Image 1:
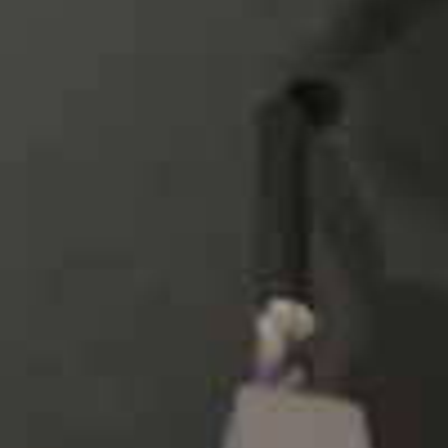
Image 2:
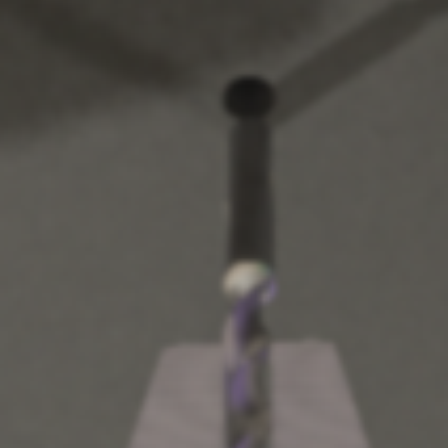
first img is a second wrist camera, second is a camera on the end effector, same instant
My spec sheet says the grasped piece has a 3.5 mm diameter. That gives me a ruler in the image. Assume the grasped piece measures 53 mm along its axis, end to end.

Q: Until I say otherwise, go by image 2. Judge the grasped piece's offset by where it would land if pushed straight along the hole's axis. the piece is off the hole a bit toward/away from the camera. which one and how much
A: away, 2.0 mm

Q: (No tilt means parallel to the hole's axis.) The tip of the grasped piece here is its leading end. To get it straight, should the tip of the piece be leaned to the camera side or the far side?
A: Lean it 4° to the camera side.

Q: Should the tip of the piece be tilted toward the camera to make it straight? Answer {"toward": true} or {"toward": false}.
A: {"toward": true}

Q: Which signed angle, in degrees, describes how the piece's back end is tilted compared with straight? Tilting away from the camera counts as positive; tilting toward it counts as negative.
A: -4°
